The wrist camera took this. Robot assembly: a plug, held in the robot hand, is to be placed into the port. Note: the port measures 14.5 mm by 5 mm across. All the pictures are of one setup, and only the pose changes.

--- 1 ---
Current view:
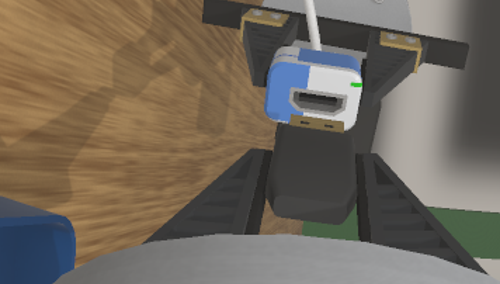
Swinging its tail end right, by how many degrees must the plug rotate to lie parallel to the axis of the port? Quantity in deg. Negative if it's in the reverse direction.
0
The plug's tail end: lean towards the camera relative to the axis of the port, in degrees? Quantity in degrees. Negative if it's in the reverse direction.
0
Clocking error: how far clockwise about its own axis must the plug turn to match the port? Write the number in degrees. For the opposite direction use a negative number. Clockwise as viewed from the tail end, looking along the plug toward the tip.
0
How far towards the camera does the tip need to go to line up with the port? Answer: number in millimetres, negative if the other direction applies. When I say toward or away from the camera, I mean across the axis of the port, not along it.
0
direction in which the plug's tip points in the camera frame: [-0.01, -0.30, 0.95]

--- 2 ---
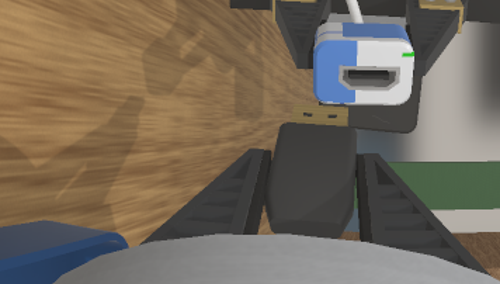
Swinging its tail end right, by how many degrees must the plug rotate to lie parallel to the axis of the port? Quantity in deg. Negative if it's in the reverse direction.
+4
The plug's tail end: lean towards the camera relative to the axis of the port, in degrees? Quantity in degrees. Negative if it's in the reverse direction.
-10
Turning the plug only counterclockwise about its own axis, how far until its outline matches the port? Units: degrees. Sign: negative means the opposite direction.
+1
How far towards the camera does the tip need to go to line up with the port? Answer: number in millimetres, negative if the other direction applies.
+4
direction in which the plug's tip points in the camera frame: [0.05, -0.52, 0.85]

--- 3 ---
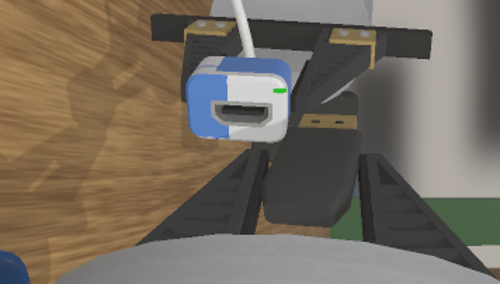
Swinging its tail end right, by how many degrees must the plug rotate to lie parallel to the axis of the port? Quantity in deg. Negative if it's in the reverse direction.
+8
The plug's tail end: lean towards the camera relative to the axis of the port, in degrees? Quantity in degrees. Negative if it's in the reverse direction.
-6
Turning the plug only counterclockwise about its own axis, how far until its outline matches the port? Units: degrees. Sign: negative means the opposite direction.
-5
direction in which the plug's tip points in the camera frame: [0.15, -0.36, 0.92]
